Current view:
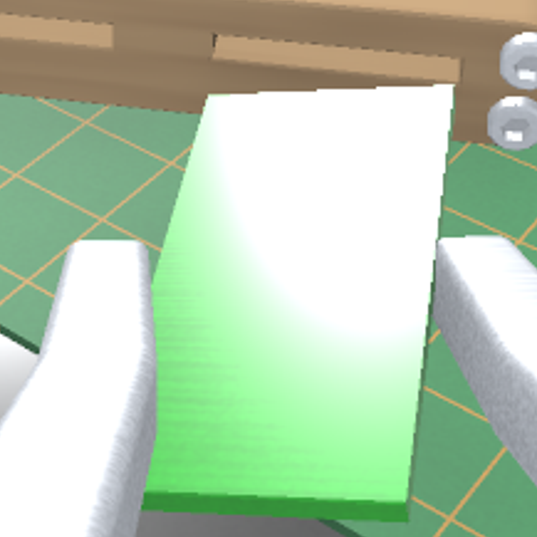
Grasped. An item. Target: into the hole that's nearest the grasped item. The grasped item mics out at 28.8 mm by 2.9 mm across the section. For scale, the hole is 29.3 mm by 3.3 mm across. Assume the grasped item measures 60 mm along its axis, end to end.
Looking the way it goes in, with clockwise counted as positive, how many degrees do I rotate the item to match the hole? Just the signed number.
+12
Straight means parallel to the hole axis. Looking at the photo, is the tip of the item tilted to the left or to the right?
To the right.
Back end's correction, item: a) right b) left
a
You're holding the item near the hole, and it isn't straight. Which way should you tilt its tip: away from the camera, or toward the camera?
away
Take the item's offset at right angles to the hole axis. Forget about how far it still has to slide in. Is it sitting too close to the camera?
No
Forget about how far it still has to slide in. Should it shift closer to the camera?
Yes
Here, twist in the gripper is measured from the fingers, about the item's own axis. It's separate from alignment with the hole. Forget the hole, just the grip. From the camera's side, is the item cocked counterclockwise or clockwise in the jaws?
counterclockwise
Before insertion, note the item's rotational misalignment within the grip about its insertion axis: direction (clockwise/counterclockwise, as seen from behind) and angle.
Counterclockwise, 13°
